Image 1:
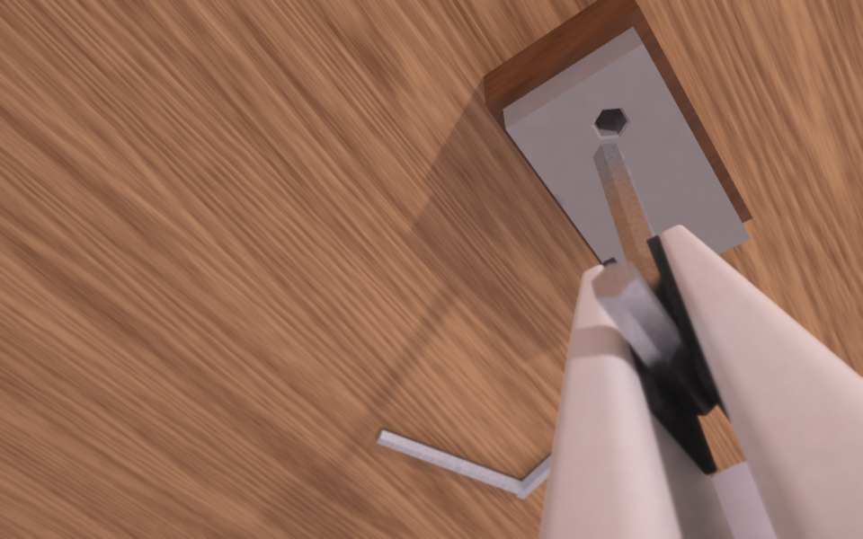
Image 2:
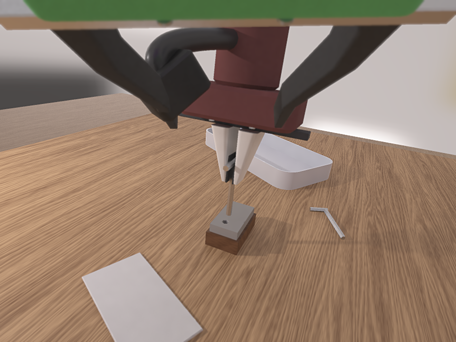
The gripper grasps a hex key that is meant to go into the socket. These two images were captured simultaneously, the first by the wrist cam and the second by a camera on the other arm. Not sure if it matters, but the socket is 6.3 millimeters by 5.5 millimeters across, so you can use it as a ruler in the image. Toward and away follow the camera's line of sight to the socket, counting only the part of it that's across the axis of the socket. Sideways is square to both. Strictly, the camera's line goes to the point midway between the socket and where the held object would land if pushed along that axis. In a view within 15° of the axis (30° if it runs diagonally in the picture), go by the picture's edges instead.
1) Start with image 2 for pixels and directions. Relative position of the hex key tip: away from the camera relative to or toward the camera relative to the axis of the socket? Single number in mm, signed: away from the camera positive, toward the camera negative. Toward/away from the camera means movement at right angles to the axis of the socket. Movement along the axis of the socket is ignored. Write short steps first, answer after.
Image 2: leading end at (228, 214), socket at (225, 221)
Image 1: leading end at (607, 154), socket at (610, 123)
Let g be the gap along the axis, d the offset away from image 2's camera, and s the offset to the right in image 2
s ≈ 2.4 mm
In image 2 it looks 7.0 mm out along the axis: 0.82 g + 0.57 d = 7.0
In image 1 it looks -2.4 mm across the axis (right is positive): 0.48 d - 0.88 s = -2.4
Solving: g = 9.0 mm, d = -0.6 mm
Answer: -0.6
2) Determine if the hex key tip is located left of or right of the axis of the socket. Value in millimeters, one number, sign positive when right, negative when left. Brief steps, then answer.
Leading end at (228, 214), socket at (225, 221)
Gap along the axis ≈ 9.0 mm
Pushed straight in, it lands at (227, 222)
Its miss has a component of 2.5 px right
Scale that way ≈ 1.02 px/mm
Offset = 2.5 / 1.02 = 2.5 mm
Answer: 2.5
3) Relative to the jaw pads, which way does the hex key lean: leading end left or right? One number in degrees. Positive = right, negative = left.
0
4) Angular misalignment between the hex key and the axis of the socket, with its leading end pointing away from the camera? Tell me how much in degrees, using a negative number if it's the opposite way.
0
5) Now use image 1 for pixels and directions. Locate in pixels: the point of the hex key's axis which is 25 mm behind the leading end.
(636, 233)
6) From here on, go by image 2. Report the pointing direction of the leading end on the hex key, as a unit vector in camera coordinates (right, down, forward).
[-0.08, 0.91, 0.42]
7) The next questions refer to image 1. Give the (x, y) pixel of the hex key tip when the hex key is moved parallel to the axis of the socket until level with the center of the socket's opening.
(599, 131)
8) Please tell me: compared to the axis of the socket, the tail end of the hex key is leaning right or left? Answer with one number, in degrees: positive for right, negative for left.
0
